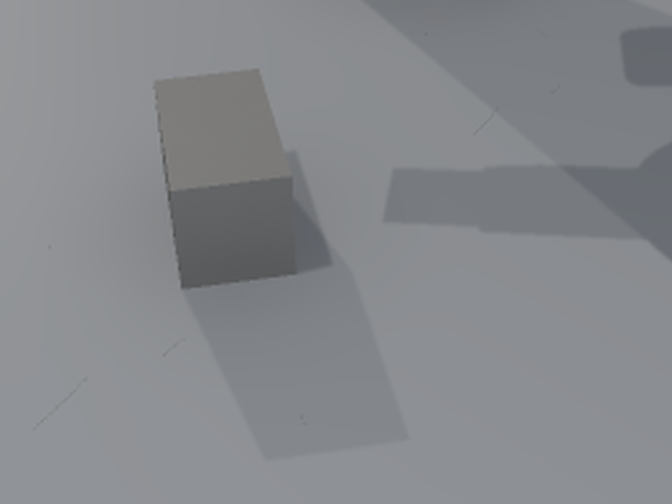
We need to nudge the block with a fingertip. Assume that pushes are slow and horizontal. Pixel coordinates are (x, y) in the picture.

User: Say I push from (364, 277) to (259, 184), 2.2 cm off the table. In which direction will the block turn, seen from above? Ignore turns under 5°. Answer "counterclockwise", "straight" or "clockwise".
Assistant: straight
